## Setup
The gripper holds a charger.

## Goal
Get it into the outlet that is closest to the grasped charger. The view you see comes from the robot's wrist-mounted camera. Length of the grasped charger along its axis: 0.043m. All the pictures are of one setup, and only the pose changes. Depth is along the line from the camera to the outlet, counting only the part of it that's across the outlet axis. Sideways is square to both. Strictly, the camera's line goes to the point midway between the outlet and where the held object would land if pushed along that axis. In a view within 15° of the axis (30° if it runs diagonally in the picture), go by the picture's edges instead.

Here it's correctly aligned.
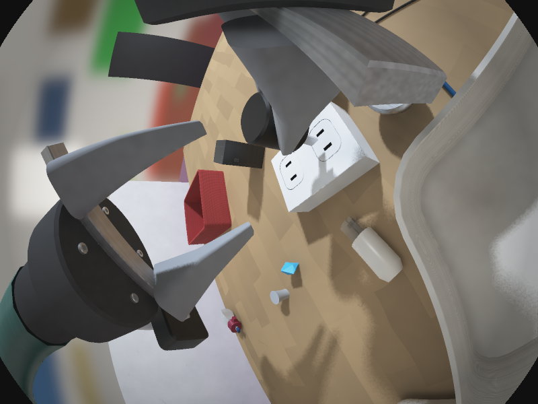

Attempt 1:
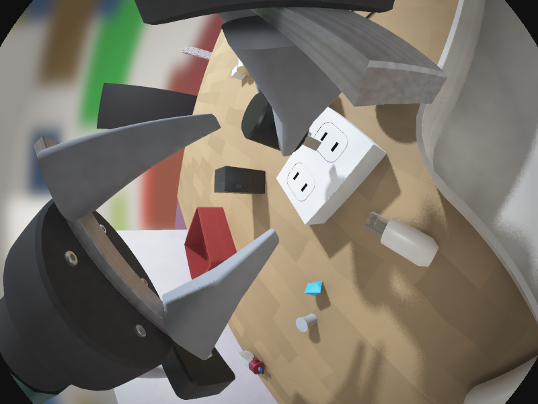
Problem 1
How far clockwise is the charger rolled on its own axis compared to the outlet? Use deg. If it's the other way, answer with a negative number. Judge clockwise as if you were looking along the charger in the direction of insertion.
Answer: -4
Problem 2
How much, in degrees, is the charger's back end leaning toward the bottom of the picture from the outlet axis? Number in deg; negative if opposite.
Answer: -5
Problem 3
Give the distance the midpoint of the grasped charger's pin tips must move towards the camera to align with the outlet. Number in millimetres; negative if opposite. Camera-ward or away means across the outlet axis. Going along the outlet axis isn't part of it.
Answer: -2.3
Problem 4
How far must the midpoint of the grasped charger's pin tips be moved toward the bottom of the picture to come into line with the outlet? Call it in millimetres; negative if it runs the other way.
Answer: -3.8
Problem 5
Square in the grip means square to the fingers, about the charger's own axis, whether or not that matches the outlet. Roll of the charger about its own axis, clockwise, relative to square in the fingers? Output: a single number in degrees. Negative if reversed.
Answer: -19
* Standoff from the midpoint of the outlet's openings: 17.0 mm

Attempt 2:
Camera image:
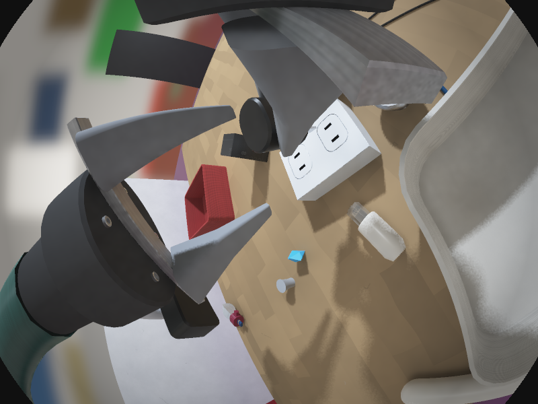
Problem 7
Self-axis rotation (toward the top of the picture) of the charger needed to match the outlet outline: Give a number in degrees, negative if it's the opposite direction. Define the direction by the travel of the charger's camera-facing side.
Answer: +14
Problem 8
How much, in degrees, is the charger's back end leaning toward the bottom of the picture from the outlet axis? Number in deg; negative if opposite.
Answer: +18
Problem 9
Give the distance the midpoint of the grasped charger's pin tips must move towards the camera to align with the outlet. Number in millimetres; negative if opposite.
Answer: -2.3
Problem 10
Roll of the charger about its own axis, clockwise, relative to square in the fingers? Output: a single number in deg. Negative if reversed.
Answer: +16
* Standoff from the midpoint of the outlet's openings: 28.6 mm

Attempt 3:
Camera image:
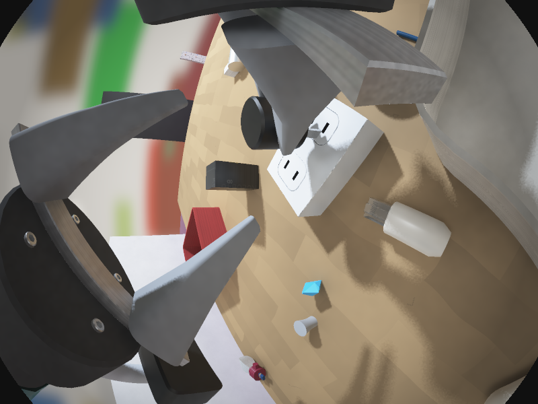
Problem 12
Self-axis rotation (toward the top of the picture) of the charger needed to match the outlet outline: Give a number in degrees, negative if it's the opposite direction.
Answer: +16
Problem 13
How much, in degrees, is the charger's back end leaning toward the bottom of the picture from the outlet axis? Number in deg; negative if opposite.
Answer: +12
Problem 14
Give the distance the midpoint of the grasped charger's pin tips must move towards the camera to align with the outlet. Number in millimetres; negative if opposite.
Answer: +0.6
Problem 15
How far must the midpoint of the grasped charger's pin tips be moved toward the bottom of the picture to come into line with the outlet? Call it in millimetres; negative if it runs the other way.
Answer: -3.4
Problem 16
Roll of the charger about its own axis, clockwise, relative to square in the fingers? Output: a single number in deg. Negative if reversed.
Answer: -1
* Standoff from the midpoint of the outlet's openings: 2.3 mm

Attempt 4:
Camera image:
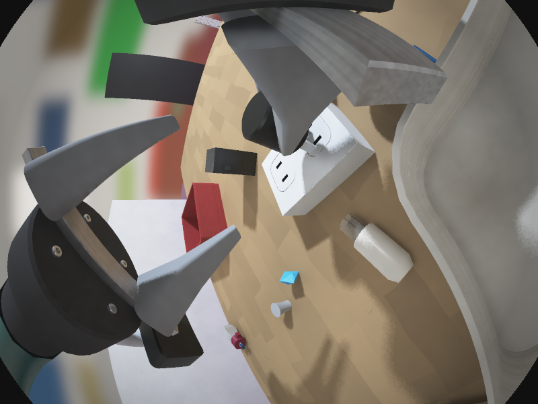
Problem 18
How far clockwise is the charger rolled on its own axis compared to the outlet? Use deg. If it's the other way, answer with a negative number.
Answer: +10
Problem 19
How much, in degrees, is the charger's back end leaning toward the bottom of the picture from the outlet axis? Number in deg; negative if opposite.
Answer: -10
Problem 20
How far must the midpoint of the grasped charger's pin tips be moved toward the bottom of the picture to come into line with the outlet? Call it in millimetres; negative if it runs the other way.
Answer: -5.7
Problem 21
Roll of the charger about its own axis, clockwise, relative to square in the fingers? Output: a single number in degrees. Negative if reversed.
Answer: +5
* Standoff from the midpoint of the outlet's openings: 1.4 mm

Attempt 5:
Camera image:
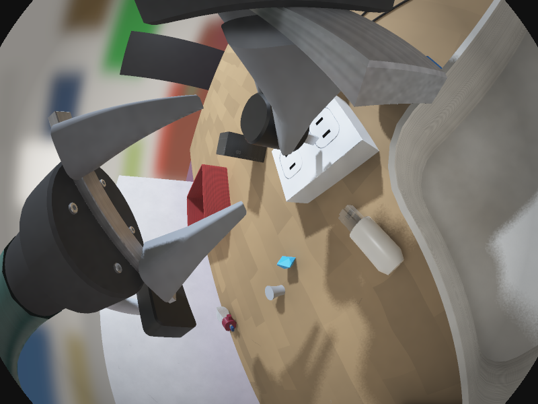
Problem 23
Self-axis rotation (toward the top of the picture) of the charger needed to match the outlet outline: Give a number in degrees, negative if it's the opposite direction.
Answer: -9
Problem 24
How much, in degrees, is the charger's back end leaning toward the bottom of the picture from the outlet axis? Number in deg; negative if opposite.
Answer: +2
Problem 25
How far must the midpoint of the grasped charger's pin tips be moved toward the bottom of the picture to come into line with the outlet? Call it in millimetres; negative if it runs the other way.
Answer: -8.0
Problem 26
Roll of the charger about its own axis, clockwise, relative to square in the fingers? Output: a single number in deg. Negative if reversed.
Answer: -9
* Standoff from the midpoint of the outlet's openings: 10.9 mm

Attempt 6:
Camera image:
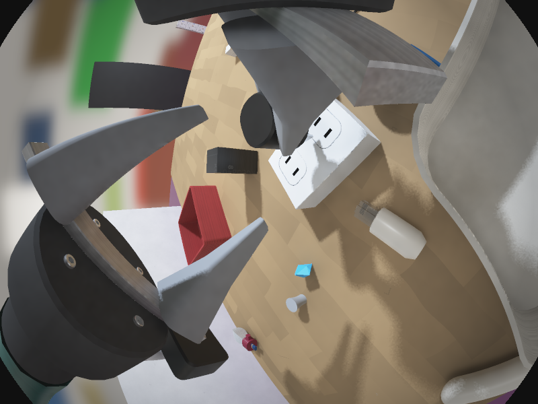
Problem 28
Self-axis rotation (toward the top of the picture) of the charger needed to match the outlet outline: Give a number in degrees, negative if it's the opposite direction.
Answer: +19
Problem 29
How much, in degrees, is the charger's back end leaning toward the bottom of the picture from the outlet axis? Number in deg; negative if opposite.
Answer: +2
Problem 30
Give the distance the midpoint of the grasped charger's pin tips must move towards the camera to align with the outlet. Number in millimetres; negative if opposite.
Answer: +4.3
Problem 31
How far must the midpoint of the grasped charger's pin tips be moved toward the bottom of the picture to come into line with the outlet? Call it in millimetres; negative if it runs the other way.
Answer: -5.5
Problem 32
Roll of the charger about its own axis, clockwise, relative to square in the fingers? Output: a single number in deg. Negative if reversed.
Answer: +10
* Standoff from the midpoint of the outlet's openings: 9.8 mm

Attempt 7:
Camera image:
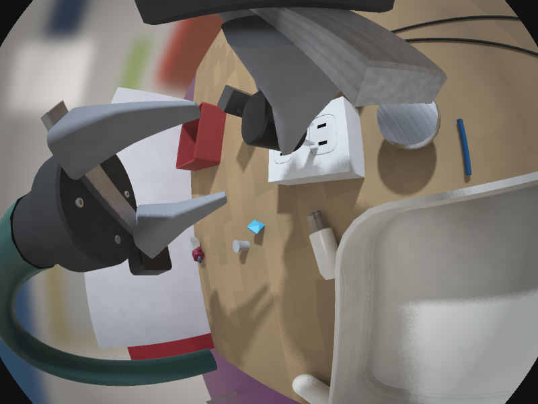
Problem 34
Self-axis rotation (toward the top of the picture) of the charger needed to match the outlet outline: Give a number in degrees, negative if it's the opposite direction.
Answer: +3
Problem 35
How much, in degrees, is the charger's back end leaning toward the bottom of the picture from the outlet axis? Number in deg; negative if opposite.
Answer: +4
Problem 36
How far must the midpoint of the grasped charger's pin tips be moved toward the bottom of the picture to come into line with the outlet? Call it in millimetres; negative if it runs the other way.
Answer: -3.7
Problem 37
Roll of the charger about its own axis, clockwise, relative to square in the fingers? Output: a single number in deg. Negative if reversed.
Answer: +29
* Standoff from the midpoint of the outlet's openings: 10.3 mm
